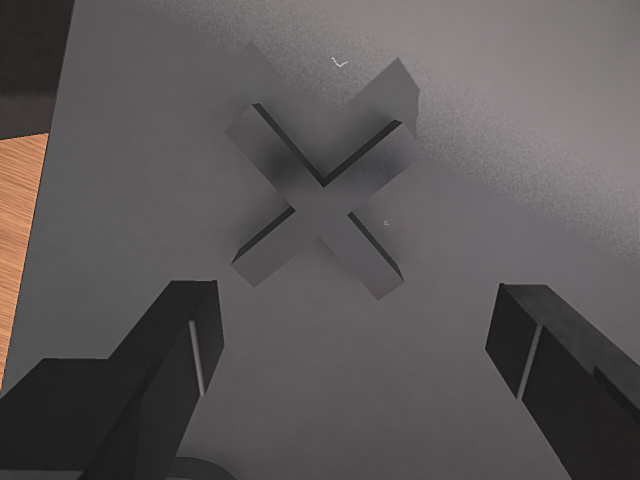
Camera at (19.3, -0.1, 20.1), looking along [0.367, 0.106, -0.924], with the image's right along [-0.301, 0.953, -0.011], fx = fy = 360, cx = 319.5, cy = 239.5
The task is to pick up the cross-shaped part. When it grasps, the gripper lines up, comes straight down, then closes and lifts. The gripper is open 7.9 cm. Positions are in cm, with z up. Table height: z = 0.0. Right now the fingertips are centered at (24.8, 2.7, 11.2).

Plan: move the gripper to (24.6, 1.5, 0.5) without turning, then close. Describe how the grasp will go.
It's held firmly, and lifts cleanly.
